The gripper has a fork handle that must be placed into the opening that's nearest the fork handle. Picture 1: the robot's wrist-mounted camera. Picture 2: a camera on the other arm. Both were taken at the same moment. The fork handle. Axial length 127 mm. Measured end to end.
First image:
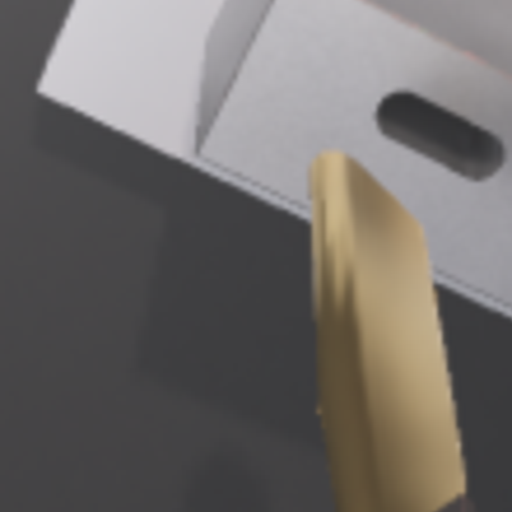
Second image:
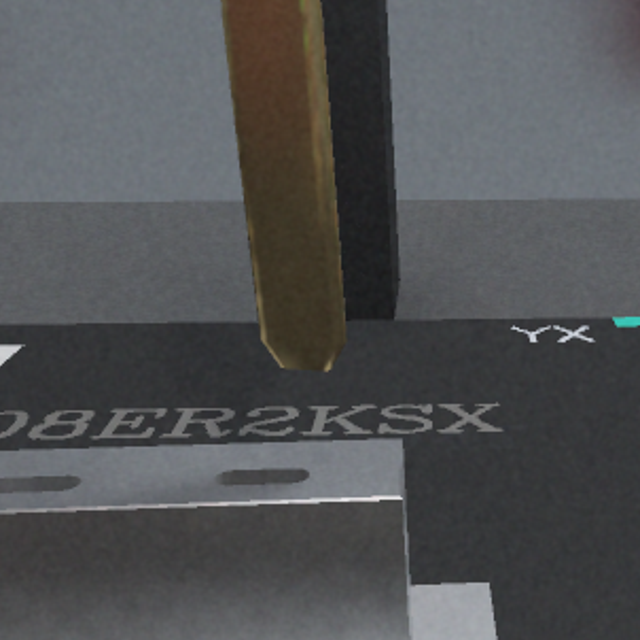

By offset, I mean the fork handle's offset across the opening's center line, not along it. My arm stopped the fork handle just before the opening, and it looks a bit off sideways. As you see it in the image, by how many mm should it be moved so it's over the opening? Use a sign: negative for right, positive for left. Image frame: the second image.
+8.0 mm
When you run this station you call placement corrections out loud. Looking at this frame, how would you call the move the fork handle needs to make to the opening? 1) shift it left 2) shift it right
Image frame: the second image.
1
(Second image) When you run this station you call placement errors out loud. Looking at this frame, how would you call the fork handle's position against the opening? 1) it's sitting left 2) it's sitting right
2
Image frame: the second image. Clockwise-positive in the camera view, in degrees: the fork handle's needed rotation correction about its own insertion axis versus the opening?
-17°
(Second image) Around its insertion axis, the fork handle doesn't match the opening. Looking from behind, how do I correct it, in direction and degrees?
Counter-clockwise by 17°
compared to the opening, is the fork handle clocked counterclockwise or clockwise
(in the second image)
clockwise
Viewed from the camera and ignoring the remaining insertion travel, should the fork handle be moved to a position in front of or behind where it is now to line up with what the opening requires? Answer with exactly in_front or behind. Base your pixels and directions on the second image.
in_front
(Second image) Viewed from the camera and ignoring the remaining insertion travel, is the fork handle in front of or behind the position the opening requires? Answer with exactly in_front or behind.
behind
